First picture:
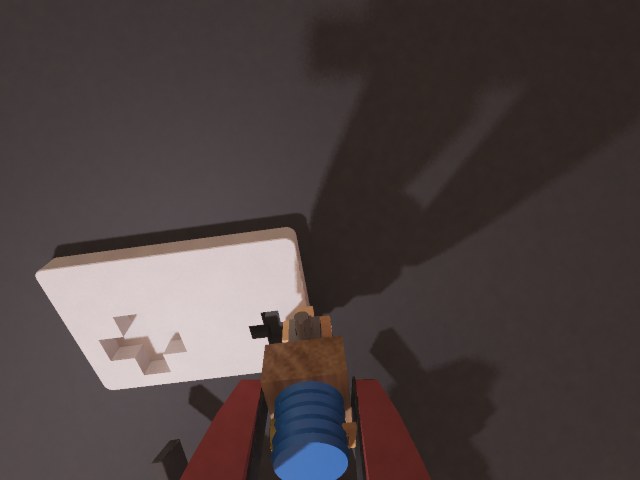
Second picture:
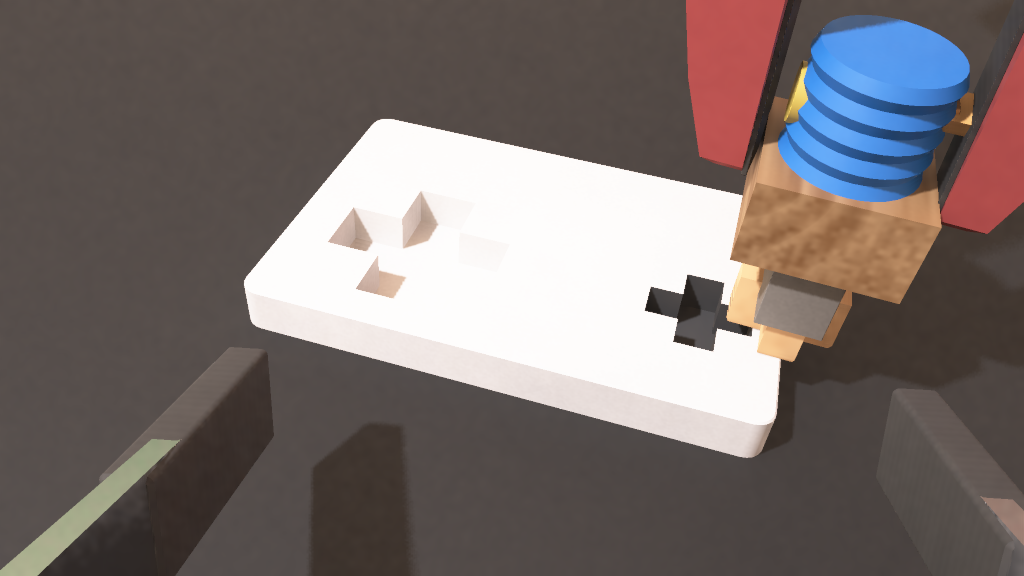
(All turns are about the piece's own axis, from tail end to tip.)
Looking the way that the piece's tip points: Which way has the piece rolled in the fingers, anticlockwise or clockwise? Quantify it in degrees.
Anticlockwise, 7°
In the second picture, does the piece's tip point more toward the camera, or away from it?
Away
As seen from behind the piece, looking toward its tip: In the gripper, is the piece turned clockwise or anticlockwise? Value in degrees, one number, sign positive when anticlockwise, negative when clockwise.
7
